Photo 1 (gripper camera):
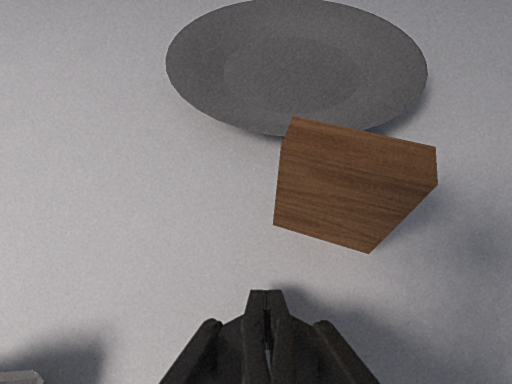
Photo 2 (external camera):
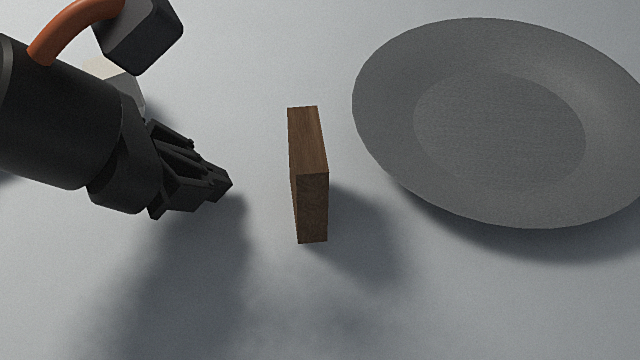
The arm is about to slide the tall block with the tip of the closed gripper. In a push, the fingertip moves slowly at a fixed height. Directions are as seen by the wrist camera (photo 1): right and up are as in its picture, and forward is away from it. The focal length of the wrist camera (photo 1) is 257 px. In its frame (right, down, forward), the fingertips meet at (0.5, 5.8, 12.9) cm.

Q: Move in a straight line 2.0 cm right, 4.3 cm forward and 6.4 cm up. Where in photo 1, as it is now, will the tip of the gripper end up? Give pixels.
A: (293, 183)

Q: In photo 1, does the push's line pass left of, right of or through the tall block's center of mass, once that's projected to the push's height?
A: Left of it

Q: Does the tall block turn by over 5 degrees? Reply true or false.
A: true
